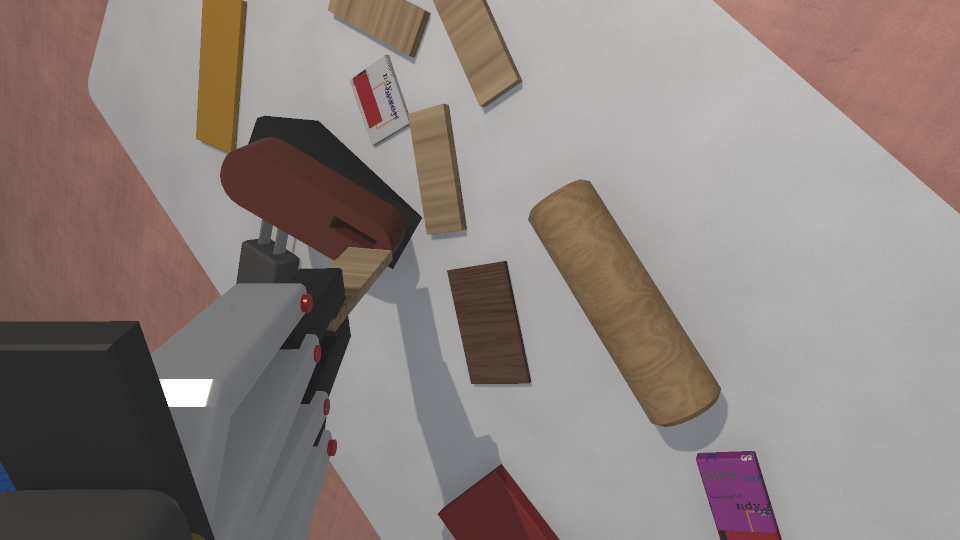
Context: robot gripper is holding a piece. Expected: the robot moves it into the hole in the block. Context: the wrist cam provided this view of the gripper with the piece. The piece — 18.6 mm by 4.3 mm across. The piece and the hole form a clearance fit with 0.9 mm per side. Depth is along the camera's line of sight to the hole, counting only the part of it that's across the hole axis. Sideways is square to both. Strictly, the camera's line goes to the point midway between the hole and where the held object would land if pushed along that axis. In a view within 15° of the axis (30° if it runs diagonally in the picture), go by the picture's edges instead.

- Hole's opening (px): (352, 233)
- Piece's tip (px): (370, 253)
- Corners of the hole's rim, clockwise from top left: (334, 215), (377, 240), (371, 251), (328, 226)
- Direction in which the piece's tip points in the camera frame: [0.21, -0.45, 0.87]
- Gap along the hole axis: 5.8 mm
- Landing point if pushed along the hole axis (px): (375, 247)
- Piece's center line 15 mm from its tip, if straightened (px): (357, 269)
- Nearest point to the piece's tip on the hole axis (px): (347, 239)
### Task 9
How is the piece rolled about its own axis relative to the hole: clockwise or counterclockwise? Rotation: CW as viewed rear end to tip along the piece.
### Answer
Counterclockwise
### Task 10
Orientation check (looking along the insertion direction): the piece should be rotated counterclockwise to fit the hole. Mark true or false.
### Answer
False
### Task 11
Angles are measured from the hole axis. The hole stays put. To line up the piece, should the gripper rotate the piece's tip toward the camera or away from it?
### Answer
Rotate the tip 3° away from the camera.
